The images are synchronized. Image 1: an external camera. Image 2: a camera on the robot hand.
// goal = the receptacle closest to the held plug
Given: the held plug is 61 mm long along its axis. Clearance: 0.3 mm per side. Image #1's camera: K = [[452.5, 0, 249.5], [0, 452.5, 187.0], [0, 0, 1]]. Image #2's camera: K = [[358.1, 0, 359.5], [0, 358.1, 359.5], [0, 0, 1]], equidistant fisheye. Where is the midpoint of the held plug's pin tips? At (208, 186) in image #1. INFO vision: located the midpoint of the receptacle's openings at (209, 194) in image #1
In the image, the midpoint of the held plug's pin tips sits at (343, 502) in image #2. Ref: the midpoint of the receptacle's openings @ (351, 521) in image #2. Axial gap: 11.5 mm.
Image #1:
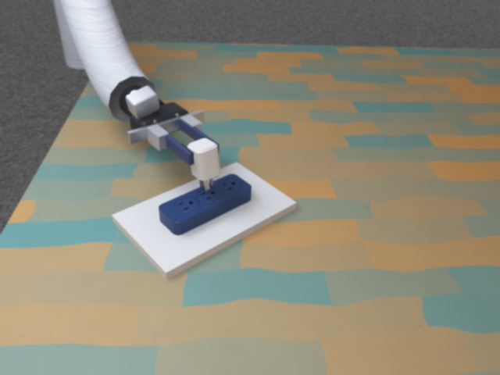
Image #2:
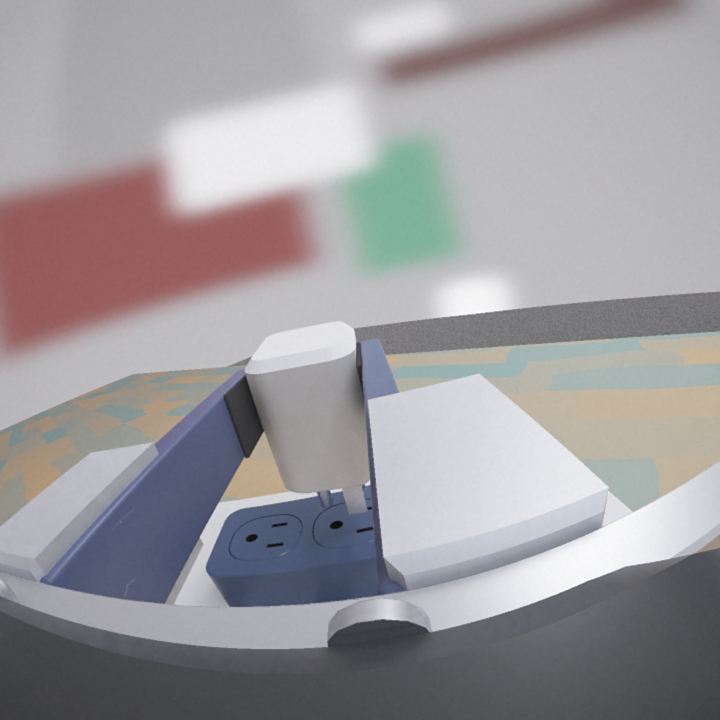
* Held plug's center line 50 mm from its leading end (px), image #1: (203, 152)
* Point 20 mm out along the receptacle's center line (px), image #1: (209, 182)
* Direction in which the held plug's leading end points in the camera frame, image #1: [0.07, 0.85, 0.53]
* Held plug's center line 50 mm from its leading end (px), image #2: (309, 375)
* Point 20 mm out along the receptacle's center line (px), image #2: (338, 479)
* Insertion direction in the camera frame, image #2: [0.23, 0.95, 0.22]
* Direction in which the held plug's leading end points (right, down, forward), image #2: [0.18, 0.92, 0.34]
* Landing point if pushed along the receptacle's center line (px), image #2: (351, 526)
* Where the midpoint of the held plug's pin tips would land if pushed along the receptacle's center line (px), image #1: (208, 193)
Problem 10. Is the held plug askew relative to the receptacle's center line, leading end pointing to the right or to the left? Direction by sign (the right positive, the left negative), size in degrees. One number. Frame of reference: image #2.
-1.1
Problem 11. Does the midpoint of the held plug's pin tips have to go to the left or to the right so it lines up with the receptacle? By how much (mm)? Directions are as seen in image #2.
Right, 0.5 mm
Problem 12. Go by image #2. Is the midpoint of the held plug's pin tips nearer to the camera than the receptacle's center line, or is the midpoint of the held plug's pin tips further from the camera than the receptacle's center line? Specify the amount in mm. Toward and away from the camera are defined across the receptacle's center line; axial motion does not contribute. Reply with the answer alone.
Nearer, 2.6 mm
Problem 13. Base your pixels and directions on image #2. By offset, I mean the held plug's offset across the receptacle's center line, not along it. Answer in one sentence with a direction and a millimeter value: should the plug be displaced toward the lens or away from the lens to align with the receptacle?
It should be displaced 2.6 mm away from the lens.
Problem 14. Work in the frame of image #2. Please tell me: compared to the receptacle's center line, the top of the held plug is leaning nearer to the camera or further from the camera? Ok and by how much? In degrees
Nearer, 7.3 degrees
